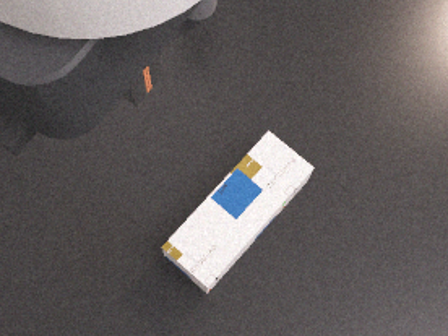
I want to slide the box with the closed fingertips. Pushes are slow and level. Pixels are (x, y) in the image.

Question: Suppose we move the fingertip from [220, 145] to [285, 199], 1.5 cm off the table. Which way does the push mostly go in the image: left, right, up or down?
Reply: right

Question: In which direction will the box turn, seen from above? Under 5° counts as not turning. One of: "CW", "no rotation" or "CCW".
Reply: CW
